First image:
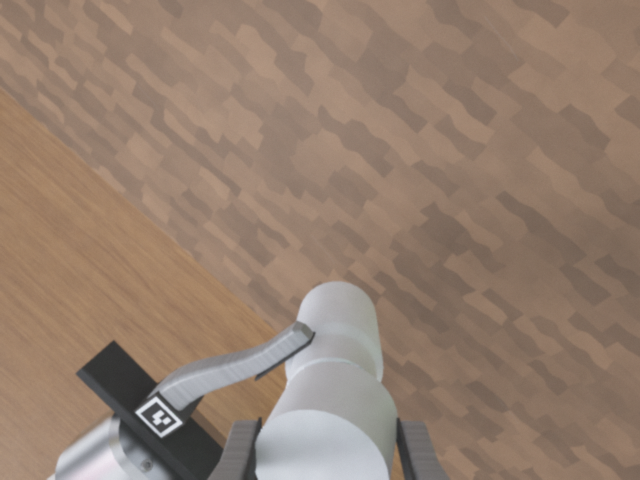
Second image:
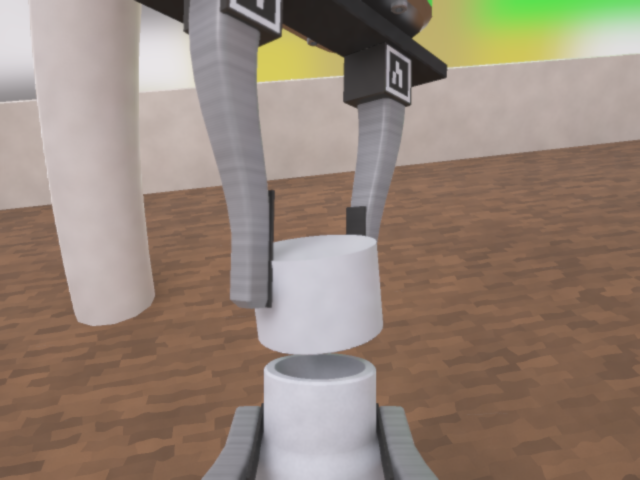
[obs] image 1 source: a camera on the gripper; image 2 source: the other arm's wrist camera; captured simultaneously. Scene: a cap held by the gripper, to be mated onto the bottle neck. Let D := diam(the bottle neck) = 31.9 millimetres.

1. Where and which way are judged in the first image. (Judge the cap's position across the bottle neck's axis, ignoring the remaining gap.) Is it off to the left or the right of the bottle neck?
right
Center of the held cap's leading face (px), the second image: [320, 329]
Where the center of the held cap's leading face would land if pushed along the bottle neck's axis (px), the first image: [339, 396]
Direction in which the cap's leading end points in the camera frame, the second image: [0.10, 0.98, 0.17]
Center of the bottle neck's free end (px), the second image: [320, 365]
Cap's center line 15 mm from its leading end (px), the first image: [327, 446]
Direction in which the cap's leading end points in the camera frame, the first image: [0.25, -0.25, 0.93]
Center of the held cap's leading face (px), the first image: [339, 414]
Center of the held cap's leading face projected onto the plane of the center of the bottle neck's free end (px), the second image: [320, 362]
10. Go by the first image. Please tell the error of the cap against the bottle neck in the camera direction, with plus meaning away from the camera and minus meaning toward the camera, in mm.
-2.2 mm
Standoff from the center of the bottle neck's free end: 9.9 mm
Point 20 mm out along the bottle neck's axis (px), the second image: [320, 295]
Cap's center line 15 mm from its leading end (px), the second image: [315, 279]
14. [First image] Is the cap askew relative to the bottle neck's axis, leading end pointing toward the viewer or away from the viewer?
Toward
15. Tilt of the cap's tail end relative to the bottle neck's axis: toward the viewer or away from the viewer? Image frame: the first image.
Away
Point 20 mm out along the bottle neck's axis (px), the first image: [328, 440]
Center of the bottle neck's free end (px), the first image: [331, 402]
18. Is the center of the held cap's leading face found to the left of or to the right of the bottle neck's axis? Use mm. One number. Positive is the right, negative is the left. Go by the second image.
0.2
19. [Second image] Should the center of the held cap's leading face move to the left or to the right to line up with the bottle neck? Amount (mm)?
0.2 mm left
